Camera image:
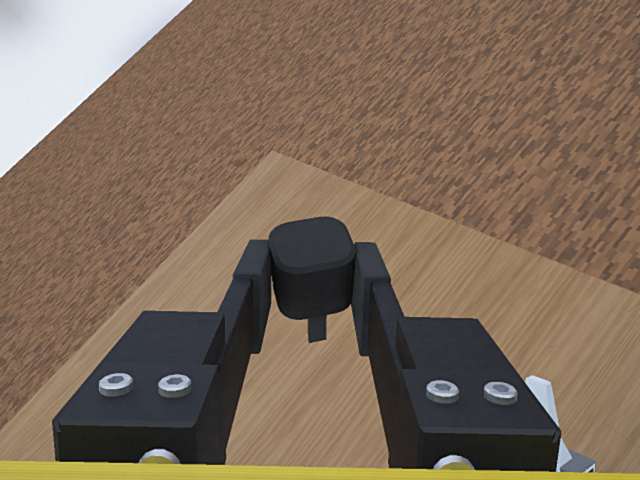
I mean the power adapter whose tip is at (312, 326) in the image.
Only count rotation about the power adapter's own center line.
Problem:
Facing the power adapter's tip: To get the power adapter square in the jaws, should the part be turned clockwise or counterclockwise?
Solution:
counterclockwise
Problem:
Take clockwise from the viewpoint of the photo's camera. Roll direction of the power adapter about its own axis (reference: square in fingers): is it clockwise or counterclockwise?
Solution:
counterclockwise
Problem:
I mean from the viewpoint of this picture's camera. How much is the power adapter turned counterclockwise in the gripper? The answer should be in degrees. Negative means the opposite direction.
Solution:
15
